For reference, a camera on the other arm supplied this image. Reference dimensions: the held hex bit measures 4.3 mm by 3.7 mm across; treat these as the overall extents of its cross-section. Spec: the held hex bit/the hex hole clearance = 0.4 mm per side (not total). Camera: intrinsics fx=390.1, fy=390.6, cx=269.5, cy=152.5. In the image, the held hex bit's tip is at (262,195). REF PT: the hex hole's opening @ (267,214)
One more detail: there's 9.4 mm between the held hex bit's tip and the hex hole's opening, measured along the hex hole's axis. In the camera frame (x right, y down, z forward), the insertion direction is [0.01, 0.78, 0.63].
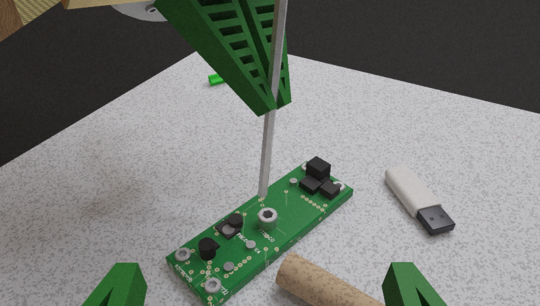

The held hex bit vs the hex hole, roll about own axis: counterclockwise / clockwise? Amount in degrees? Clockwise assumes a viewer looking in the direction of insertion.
Unclear from this view: somewhere between 9 degrees clockwise and 23 degrees counterclockwise. I'd look again from closer, or from another side.
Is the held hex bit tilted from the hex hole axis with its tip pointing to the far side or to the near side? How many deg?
5 degrees to the near side
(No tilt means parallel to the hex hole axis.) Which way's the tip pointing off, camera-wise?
Toward the camera.
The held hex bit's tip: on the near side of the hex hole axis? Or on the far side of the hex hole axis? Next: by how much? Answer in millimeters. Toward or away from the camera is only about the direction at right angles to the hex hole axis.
3 mm to the far side
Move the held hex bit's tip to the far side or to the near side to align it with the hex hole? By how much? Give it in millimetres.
3 mm to the near side
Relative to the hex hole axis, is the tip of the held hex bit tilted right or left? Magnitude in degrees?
6 degrees left
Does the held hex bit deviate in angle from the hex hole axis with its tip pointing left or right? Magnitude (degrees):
6 degrees left
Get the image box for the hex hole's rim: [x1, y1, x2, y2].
[262, 210, 273, 218]
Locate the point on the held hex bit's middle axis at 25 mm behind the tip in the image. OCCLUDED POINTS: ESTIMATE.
(267,146)
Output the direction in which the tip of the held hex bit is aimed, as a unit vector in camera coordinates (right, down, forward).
[-0.09, 0.83, 0.55]
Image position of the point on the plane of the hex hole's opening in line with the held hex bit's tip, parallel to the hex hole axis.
(263,210)
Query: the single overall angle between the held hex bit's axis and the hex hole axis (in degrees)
8
